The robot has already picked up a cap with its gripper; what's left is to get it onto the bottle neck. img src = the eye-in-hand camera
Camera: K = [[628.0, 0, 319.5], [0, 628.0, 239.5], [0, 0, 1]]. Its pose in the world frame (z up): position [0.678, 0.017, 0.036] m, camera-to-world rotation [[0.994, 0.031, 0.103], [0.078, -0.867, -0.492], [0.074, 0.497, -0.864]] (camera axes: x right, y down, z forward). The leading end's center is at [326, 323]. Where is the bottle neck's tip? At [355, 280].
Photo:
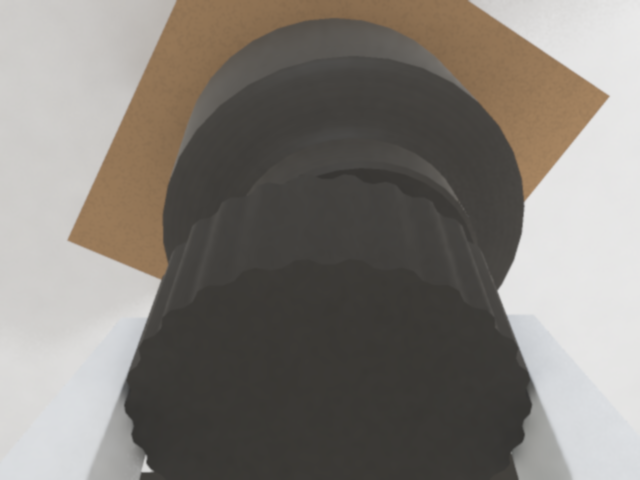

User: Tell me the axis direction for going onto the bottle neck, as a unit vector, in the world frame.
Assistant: [0.00, 0.00, -1.00]
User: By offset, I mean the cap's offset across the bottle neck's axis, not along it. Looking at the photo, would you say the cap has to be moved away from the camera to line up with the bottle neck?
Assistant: Yes
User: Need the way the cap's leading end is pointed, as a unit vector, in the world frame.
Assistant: [0.07, 0.06, -1.00]
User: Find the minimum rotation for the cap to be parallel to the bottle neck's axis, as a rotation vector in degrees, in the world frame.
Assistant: [-3, 4, 0]
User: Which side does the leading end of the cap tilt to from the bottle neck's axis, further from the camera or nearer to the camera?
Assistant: nearer
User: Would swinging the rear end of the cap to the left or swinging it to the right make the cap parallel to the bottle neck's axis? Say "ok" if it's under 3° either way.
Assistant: right
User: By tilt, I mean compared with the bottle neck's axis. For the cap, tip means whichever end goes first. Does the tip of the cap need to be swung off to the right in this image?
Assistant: No.
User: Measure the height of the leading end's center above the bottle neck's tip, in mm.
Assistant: 16.8
